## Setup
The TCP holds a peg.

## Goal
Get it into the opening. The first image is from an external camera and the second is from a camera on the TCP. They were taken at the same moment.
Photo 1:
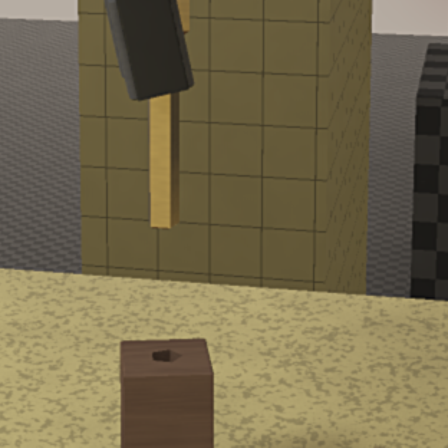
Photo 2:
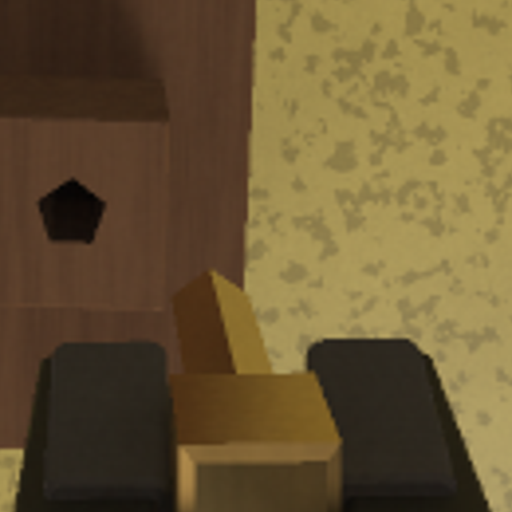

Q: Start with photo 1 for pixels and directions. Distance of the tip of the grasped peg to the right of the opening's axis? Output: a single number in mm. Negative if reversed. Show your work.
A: Tip at (162, 224), opening at (165, 356)
Gap along the axis ≈ 38.5 mm
Pushed straight in, it lands at (163, 380)
Its miss has a component of 2.4 px left
Scale that way ≈ 4.17 px/mm
Offset = 2.4 / 4.17 = 0.6 mm
Final answer: -0.6

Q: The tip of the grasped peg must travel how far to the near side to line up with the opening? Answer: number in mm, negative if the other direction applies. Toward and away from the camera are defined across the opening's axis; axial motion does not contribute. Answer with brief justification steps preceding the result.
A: Tip at (162, 224), opening at (165, 356)
Gap along the axis ≈ 38.5 mm
Pushed straight in, it lands at (163, 380)
Its miss has a component of 24.1 px to the near side
Scale that way ≈ 1.74 px/mm
Offset = 24.1 / 1.74 = 13.9 mm
Final answer: -13.9
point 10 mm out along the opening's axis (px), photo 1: (165, 317)
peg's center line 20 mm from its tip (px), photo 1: (162, 141)
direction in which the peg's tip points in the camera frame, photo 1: [0.00, 0.98, 0.21]
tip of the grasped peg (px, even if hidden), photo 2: (209, 306)
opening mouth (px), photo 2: (71, 213)
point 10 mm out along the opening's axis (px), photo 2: (69, 230)
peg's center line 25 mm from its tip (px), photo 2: (224, 371)
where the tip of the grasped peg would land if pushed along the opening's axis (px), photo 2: (195, 230)
